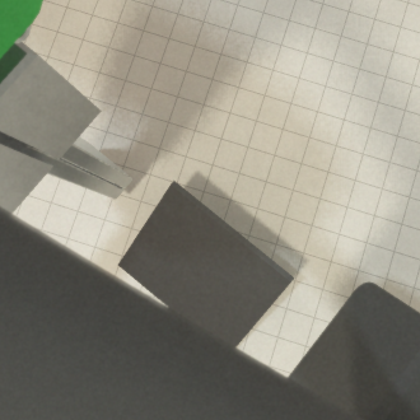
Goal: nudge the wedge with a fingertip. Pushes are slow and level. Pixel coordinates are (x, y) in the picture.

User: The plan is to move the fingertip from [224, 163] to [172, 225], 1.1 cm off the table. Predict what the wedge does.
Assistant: It slides, and turns counterclockwise by about 25° (seen from above).
